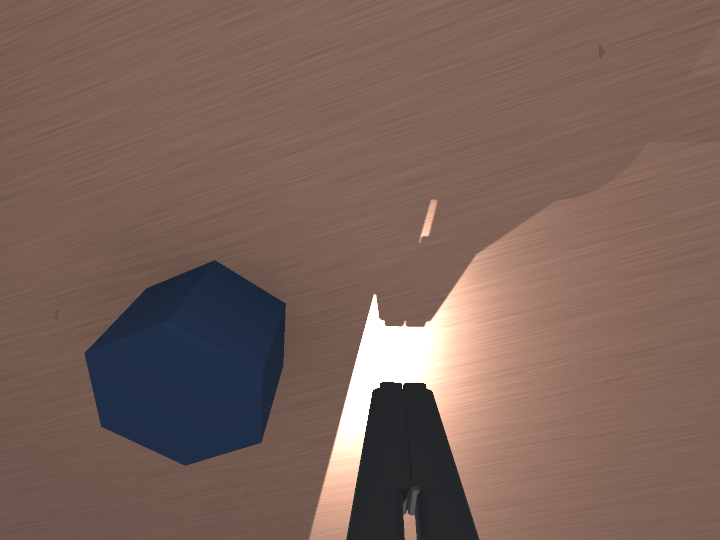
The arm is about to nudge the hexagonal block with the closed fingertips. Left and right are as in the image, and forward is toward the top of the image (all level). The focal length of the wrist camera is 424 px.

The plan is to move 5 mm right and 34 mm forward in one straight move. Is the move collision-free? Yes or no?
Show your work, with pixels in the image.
Path of the gripper's tip: (401, 396) to (426, 296)
Height above the table: 22 mm to 22 mm
Nothing is in the way.
Answer: Yes
